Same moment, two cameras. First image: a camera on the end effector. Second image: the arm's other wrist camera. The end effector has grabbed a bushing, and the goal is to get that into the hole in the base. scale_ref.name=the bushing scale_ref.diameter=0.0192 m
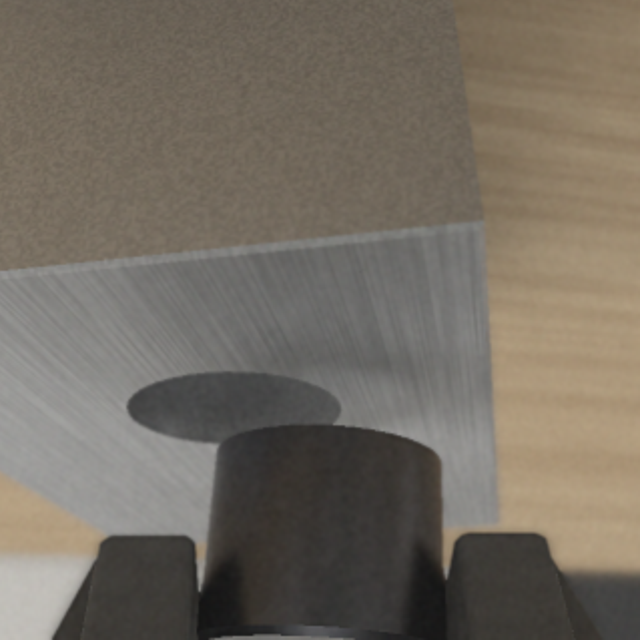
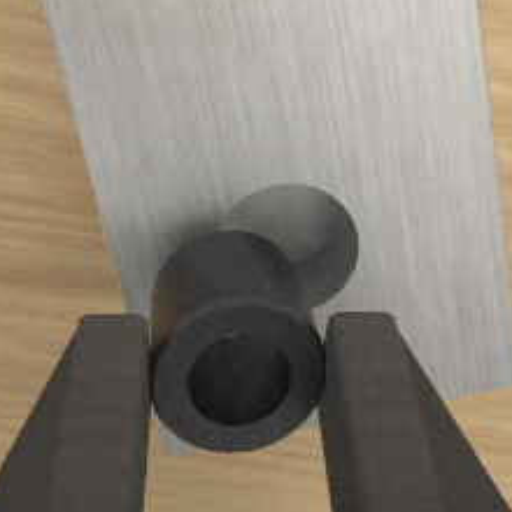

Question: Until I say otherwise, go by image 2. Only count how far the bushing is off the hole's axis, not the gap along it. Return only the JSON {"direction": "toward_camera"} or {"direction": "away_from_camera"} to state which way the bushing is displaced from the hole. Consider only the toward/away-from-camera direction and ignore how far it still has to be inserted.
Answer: {"direction": "away_from_camera"}

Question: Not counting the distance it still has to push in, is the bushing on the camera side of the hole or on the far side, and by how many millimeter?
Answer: On the far side, 2.3 mm.

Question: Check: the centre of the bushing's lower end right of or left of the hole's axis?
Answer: left

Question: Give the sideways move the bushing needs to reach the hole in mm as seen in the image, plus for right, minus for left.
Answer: +8.8 mm

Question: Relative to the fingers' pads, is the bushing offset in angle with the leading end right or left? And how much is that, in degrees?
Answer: left, 4°

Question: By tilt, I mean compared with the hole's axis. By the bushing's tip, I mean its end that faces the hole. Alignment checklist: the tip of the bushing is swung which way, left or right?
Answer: left
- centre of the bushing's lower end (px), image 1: (328, 461)
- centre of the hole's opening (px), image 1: (234, 411)
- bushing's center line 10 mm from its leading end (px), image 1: (323, 589)
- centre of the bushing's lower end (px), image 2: (226, 299)
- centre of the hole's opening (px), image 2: (287, 250)
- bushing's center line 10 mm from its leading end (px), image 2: (235, 352)
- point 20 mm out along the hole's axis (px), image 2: (310, 352)
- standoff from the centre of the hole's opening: 5.5 mm
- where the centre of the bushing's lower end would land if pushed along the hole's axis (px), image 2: (225, 274)
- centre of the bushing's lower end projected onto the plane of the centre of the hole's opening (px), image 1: (327, 397)

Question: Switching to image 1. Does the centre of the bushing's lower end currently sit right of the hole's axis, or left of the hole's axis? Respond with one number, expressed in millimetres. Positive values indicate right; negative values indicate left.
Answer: +8.3

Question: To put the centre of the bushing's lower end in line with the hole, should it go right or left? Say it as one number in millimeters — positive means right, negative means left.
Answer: -8.3
